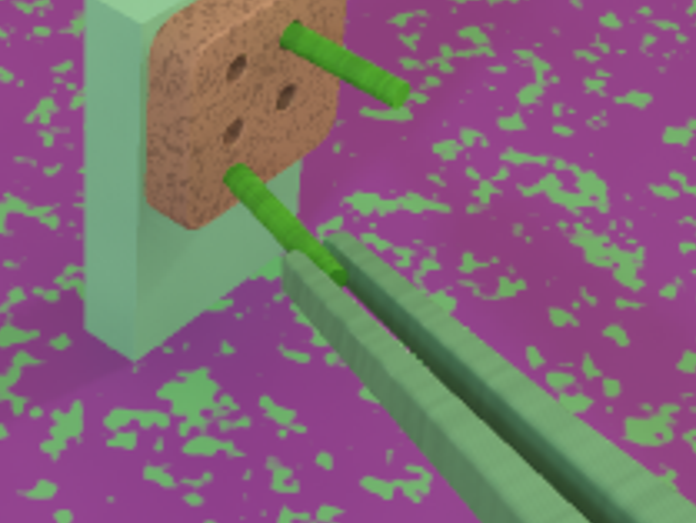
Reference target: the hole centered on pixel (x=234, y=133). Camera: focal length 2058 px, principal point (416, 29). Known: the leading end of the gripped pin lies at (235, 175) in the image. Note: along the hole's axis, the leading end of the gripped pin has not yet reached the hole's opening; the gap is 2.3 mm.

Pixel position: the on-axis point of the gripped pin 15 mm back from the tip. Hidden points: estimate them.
(286, 229)
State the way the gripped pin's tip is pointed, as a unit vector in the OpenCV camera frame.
[-0.56, -0.49, 0.67]
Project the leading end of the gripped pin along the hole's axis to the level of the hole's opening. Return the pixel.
(224, 168)
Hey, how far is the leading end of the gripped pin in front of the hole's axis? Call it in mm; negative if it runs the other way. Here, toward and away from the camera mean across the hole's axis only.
-3
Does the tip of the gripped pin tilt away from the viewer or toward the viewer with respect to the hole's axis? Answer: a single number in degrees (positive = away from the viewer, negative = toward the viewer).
15
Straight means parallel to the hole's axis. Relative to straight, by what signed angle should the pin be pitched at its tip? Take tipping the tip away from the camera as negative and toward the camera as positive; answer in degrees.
+15°
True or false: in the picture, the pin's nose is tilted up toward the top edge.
True
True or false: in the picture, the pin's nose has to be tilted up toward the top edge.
False
